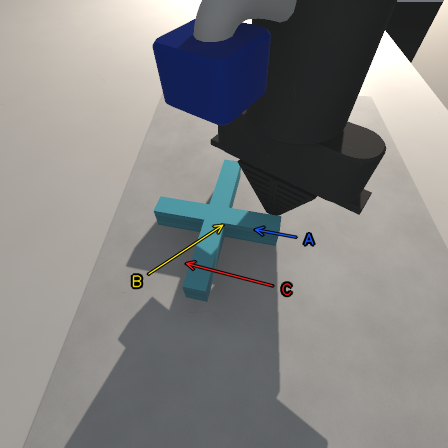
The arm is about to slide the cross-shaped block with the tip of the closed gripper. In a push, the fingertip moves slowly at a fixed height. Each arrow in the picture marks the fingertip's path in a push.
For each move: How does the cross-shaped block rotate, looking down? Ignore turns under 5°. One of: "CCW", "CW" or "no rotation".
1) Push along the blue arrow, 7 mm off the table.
no rotation
